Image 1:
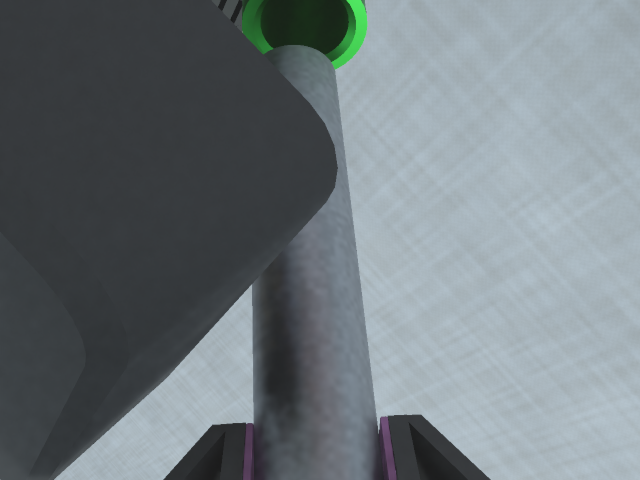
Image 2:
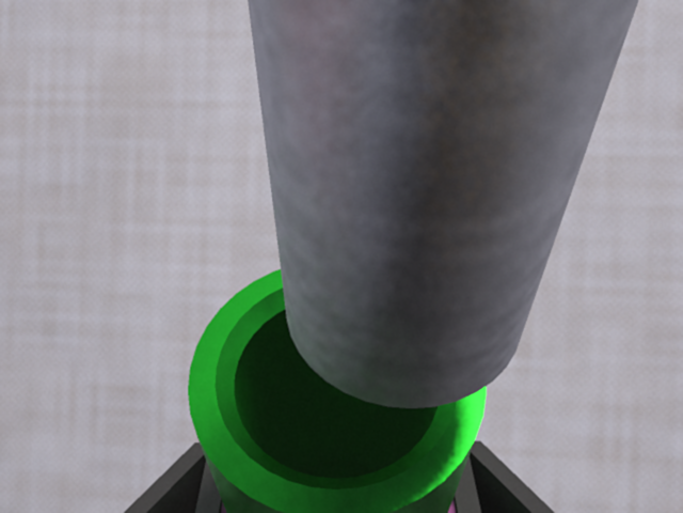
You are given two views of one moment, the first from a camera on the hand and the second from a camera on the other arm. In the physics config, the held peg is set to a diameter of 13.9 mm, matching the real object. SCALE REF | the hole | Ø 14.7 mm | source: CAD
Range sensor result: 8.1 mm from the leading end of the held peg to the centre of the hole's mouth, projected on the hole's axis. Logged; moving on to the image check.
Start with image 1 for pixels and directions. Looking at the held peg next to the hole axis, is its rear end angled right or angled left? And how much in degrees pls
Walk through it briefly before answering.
Tip at (293, 79)
50 mm back along its center line: (312, 382)
If it were straight, that would be at (302, 383)
The difference has a component of 10.0 px right
At about 8.54 px/mm, that's 10.0 / 8.54 = 1.2 mm
Its rear end leans asin(1.2 / 50) = 1° that way, so its tip points left
Final answer: 1 degree right
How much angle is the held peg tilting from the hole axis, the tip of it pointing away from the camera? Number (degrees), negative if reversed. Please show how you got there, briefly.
Tip at (293, 79)
50 mm back along its center line: (312, 382)
If it were straight, that would be at (302, 383)
The difference has a component of 0.1 px away from the camera
At about 2.57 px/mm, that's 0.1 / 2.57 = 0.0 mm
Its rear end leans asin(0.0 / 50) = 0° that way
Final answer: 0
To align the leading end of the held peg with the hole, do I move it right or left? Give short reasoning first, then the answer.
Tip at (293, 79), hole at (304, 29)
Gap along the axis ≈ 8.1 mm
Pushed straight in, it lands at (292, 45)
Its miss has a component of 13.6 px left
Scale that way ≈ 5.98 px/mm
Offset = 13.6 / 5.98 = 2.3 mm
Final answer: Right
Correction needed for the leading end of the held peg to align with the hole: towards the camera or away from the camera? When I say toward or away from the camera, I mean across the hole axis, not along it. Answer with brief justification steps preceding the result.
Image 1: tip at (293, 79), hole at (304, 29)
Image 2: tip at (403, 303), hole at (337, 368)
Let g be the gap along the axis, d the offset away from image 1's camera, and s the offset to the right in image 1
s ≈ -2.3 mm
In image 1 it looks 7.6 mm out along the axis: 0.62 g + 0.78 d + 0.01 s = 7.6
In image 2 it looks 4.0 mm across the axis (right is positive): 0.89 d - 0.46 s = 4.0
Solving: g = 8.1 mm, d = 3.3 mm
Final answer: Towards
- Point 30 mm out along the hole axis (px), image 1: (312, 174)
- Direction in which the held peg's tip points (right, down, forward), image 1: [-0.07, -0.86, 0.51]
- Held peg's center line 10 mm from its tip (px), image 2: (416, 171)
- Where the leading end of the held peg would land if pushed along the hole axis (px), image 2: (394, 374)
